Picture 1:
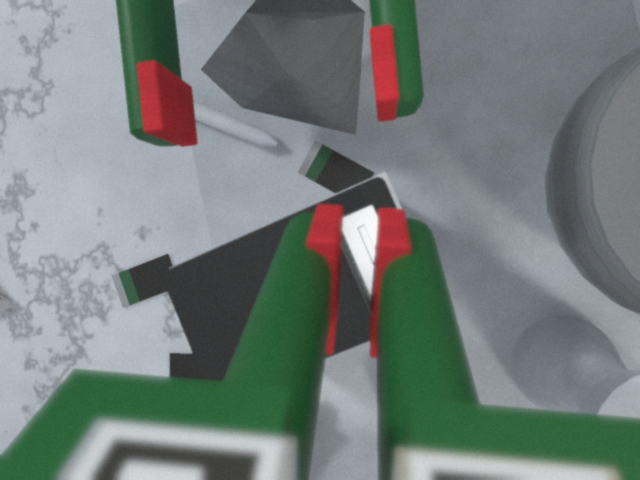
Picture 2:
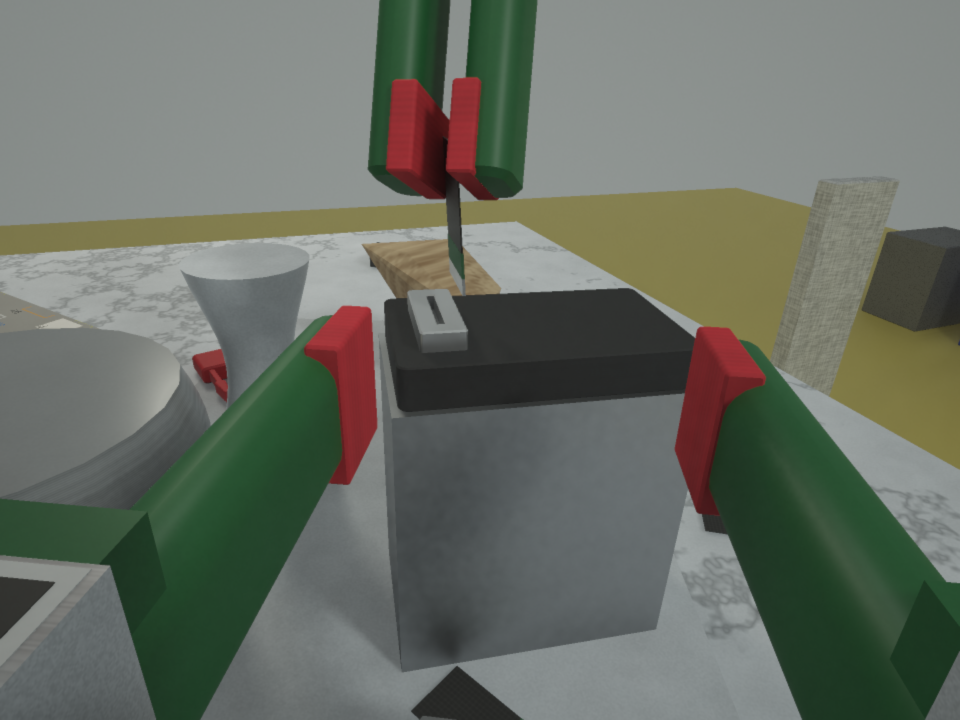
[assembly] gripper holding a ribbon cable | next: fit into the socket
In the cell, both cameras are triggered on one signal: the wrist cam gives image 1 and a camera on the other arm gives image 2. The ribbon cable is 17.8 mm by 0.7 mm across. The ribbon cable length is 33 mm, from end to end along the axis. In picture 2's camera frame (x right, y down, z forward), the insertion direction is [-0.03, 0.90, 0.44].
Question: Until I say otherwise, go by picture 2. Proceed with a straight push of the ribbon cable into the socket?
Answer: Not yet. Tilt the ribbon cable's rear end 4° to the right, pivoting on its tip. Move the ribbon cable 5.3 mm to the left and 1.7 mm toward the viewer. Then guide it straight in.
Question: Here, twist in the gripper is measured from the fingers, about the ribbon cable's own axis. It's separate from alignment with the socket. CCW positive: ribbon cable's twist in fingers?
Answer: +27°
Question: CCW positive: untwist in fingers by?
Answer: -27°
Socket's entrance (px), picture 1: (374, 257)
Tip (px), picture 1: (356, 269)
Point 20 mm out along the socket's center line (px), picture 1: (371, 261)
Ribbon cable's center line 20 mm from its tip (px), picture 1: (355, 273)
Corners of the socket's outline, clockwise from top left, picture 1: (357, 227), (363, 225), (390, 287), (384, 290)
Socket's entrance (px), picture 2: (435, 308)
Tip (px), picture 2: (457, 283)
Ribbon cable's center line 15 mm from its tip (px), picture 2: (453, 221)
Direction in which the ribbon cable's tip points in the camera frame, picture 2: [0.04, 0.89, 0.45]
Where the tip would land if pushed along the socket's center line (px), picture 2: (457, 306)
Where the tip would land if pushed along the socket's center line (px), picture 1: (357, 268)
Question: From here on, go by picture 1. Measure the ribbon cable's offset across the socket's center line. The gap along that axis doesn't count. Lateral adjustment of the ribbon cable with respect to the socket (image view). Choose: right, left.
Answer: Right
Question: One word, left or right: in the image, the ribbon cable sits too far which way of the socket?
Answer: left
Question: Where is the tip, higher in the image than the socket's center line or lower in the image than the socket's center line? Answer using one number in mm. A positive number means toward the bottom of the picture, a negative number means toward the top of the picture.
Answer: 2.9
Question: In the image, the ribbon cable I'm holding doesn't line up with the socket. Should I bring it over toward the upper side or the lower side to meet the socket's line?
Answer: upper
